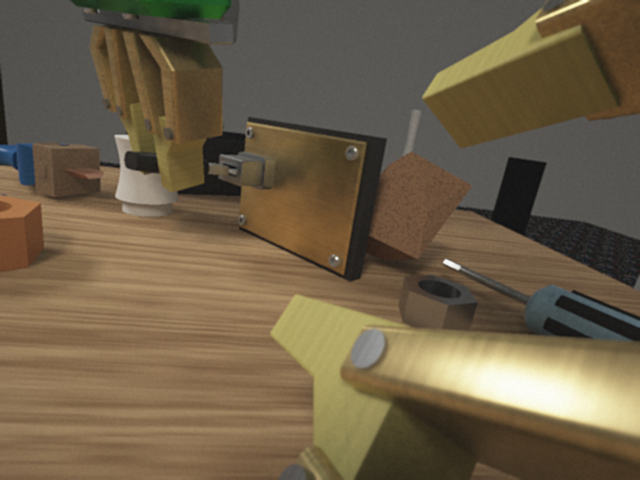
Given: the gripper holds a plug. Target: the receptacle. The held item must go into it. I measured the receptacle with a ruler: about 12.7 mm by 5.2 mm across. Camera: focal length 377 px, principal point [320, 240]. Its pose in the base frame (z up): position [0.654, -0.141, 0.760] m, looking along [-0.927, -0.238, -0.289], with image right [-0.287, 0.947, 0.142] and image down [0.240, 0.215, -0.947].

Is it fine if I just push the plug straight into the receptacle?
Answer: Not yet. Swing the plug's tail end 4° down in the image, pivoting on its tip. Twist it 3° clockwise, as seen from its tail end. Move the plug 0.26 cm toward the camera. Then slide it straight in.
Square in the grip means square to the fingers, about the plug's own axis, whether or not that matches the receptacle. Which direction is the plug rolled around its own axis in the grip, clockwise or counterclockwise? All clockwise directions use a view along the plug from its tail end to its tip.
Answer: counterclockwise
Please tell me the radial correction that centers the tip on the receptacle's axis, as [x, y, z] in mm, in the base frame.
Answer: [1.1, 2.3, 0.3]
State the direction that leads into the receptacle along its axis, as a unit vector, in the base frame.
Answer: [-0.90, 0.44, 0.00]
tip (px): [222, 169]
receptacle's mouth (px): [229, 170]
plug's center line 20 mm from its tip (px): [186, 166]
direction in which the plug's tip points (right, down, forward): [0.68, -0.05, 0.73]
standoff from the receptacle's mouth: 0.23 cm
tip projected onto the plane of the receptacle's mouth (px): [226, 169]
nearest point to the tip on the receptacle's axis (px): [225, 170]
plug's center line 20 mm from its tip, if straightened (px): [186, 169]
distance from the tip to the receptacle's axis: 0.26 cm
